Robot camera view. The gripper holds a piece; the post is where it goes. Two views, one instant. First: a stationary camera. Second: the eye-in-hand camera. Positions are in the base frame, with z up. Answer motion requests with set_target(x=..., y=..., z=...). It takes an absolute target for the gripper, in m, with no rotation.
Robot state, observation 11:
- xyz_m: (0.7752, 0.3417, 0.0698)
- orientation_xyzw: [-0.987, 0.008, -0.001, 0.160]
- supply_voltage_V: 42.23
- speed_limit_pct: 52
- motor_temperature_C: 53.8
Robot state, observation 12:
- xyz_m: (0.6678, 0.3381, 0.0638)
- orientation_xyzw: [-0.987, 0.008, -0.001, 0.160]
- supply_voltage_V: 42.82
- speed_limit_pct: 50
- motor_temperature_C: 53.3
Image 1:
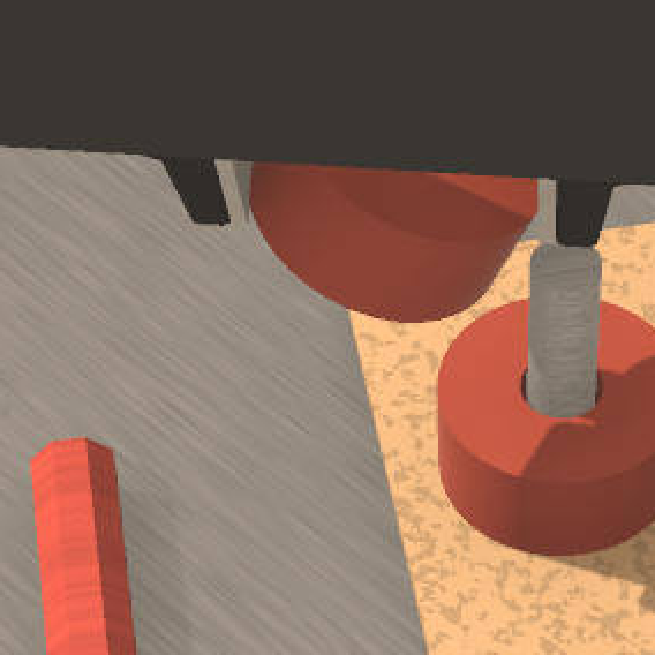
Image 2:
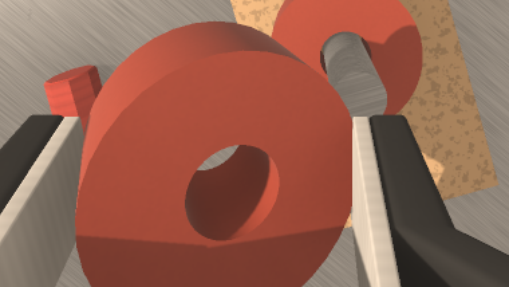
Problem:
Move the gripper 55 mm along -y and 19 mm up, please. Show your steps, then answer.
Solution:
Now at (0.6678, 0.3381, 0.0638)
Move by (0.0000, -0.0550, 0.0190)
x: 0.6678 + 0.0000 = 0.6678
y: 0.3381 - 0.0550 = 0.2831
z: 0.0638 + 0.0190 = 0.0828
So: set_target(x=0.6678, y=0.2831, z=0.0828)
